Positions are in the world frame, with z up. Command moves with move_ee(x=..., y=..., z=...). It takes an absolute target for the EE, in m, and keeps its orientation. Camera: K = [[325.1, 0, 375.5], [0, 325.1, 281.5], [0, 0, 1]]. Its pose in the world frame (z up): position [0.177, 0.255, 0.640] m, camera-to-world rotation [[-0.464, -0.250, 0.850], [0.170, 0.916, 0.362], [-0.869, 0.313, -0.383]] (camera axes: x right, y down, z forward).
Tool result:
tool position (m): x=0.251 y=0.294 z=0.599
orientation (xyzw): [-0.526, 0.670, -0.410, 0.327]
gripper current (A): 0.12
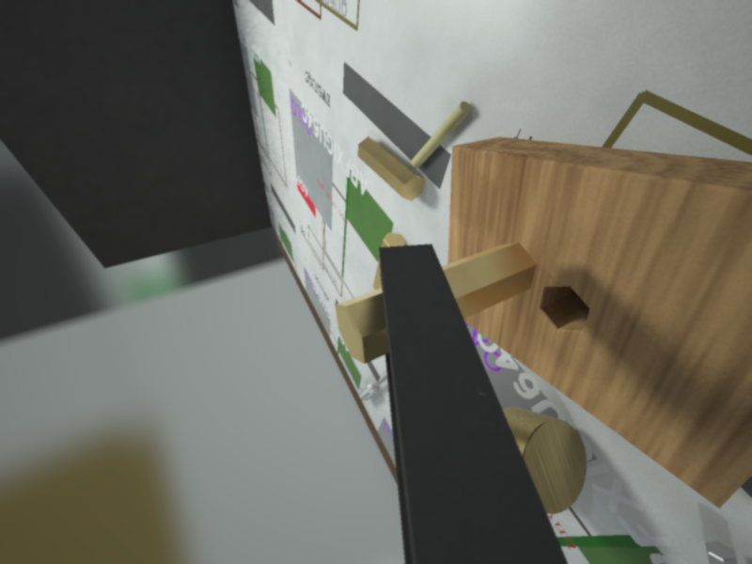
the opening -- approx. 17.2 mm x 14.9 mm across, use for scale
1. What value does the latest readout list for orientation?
[-0.526, 0.670, -0.410, 0.327]

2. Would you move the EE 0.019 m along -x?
move_ee(x=0.232, y=0.294, z=0.599)
